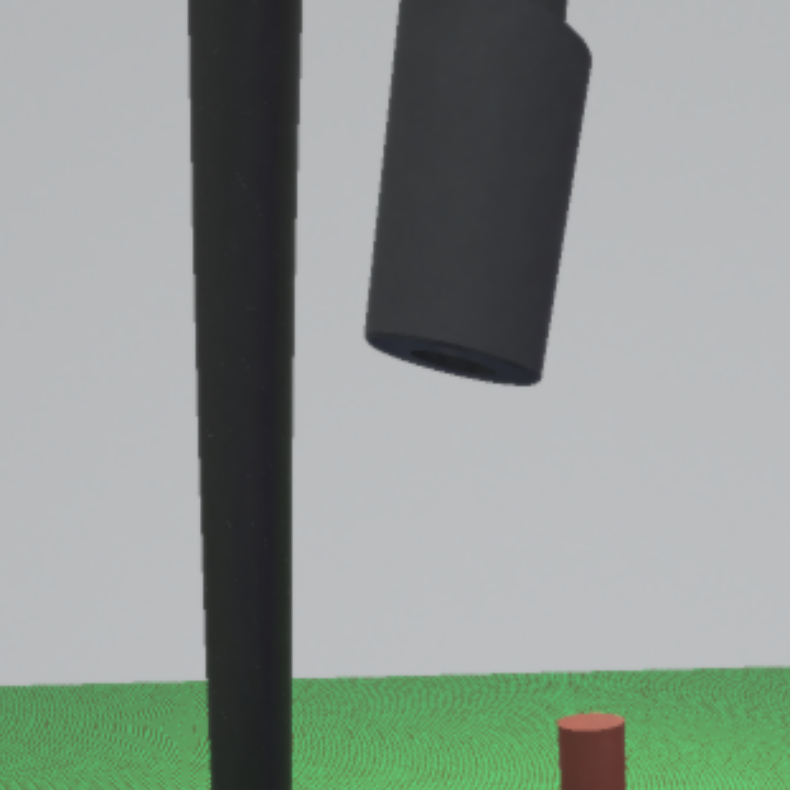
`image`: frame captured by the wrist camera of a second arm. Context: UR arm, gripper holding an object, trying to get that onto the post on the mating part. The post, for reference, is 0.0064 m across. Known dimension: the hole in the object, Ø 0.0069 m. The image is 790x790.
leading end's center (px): [453, 363]
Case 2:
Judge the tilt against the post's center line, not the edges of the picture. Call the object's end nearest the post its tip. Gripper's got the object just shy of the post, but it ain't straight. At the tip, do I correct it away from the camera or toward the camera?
Away
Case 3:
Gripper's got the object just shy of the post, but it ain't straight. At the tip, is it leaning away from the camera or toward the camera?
Toward
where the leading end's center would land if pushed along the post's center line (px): [485, 733]
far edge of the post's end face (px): [588, 713]
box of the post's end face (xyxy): [557, 713, 624, 730]
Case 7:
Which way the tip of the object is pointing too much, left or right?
It points too much to the left.
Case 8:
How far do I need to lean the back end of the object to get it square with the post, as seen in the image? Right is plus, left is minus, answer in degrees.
-13.7°
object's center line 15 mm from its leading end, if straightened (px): [433, 129]
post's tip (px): [590, 721]
